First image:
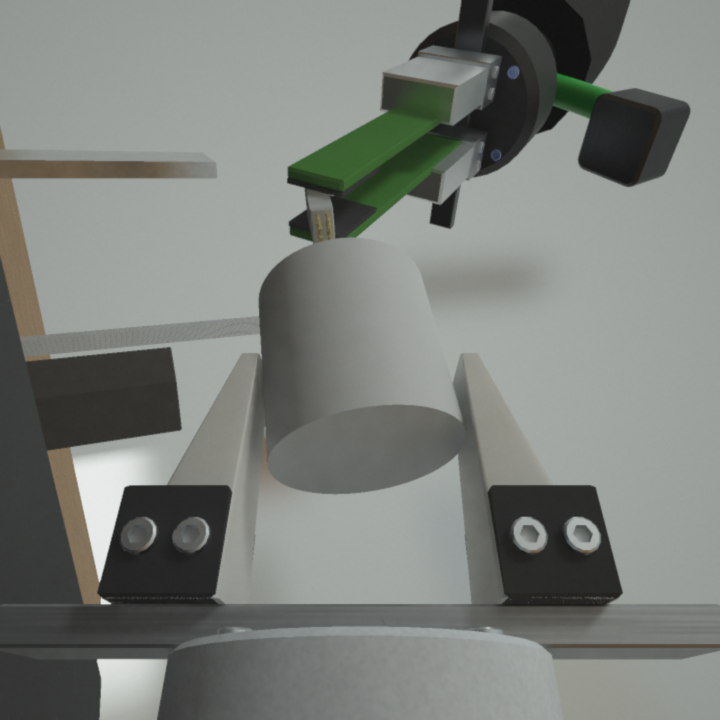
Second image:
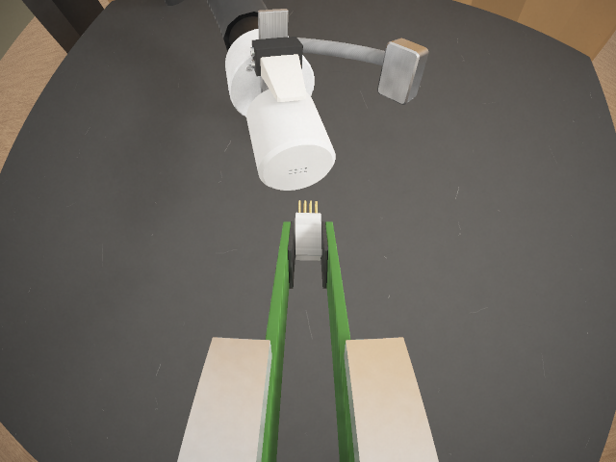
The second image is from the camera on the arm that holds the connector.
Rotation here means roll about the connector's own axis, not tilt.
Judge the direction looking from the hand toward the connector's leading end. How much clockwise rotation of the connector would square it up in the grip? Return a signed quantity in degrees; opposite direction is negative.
-5

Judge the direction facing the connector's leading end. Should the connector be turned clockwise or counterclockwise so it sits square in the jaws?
clockwise

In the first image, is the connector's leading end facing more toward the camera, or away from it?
toward
